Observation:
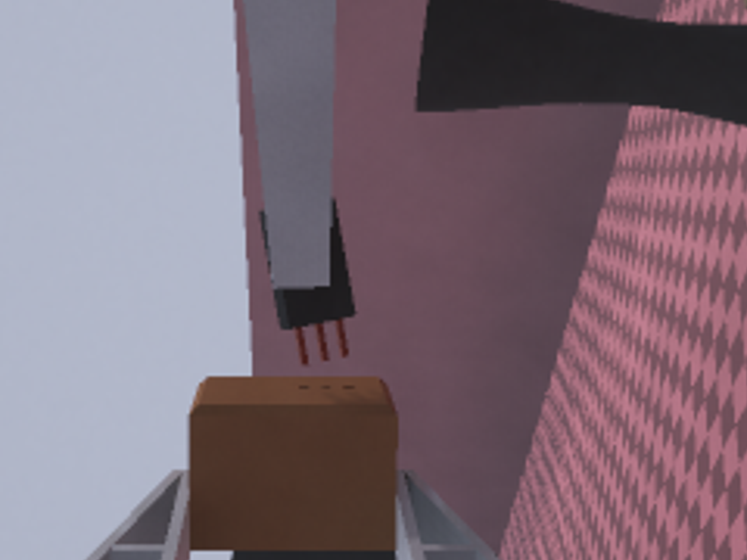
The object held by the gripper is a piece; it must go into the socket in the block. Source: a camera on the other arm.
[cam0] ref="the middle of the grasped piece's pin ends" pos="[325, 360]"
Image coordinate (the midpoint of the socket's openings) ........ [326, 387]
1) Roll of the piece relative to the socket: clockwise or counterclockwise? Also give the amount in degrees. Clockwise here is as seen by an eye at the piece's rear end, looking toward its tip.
Hard to tell from this view: probably between 11 degrees counterclockwise and 40 degrees counterclockwise. I'd look again from closer, or from another side.

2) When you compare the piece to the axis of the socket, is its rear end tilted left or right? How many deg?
10 degrees left

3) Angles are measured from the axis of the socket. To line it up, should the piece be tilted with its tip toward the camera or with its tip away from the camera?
Tilt it 7° with its tip away from the camera.

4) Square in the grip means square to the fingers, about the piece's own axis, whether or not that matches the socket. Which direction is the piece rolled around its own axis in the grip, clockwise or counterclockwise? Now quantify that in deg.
Unclear from this view: probably between 15 degrees counterclockwise and 44 degrees counterclockwise. I'd look again from closer, or from another side.

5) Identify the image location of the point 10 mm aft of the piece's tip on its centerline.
[313, 299]

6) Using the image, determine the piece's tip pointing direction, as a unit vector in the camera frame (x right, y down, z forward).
[0.18, 0.98, -0.01]

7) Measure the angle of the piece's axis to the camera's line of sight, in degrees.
85

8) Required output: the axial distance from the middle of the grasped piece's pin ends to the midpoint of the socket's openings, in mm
4.0

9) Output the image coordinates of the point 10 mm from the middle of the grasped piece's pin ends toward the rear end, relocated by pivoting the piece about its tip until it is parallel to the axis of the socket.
[325, 299]

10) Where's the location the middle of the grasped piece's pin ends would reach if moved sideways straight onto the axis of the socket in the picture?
[326, 362]

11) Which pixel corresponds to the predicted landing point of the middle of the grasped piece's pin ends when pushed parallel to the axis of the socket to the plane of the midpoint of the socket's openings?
[325, 385]
